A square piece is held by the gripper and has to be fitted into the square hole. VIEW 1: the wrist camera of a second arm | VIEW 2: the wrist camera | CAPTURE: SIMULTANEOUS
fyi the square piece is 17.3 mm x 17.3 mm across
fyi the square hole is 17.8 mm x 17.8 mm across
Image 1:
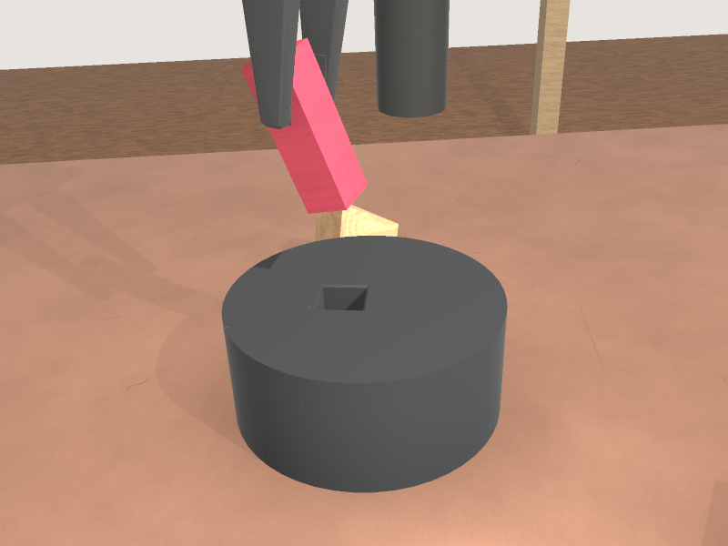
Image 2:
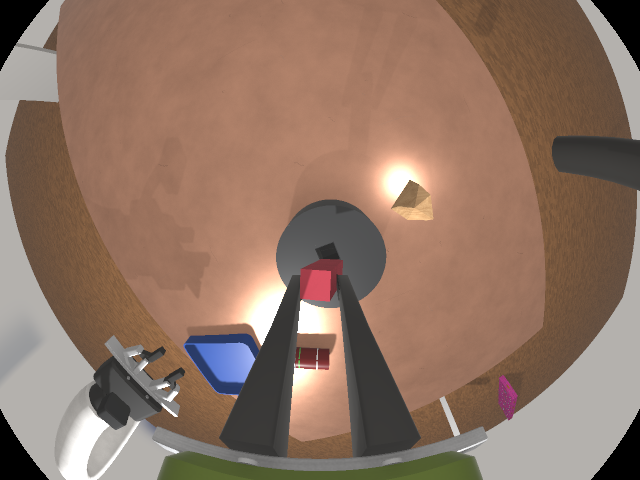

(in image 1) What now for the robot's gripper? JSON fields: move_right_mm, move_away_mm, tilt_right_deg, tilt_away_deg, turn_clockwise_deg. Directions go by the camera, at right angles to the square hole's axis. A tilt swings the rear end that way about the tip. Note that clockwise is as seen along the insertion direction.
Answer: {"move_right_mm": -0.4, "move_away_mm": -3.1, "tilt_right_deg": 19, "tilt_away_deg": 2, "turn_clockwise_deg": -22}
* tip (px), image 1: [338, 199]
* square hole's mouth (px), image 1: [342, 297]
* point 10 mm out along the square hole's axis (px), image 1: [341, 274]
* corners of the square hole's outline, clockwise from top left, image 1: [322, 285], [366, 286], [362, 309], [316, 308]
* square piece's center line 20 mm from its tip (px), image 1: [317, 151]
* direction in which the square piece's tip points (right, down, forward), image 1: [0.35, 0.80, 0.49]
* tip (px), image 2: [331, 270]
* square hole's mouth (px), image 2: [327, 254]
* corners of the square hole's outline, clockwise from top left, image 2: [315, 249], [333, 242], [339, 258], [322, 264]
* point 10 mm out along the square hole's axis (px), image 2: [328, 257]
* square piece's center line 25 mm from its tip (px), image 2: [325, 275]
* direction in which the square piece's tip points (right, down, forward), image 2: [0.21, -0.02, 0.98]
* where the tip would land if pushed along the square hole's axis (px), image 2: [330, 252]
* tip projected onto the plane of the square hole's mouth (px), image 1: [343, 292]

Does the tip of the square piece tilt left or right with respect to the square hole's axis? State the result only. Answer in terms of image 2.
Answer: right
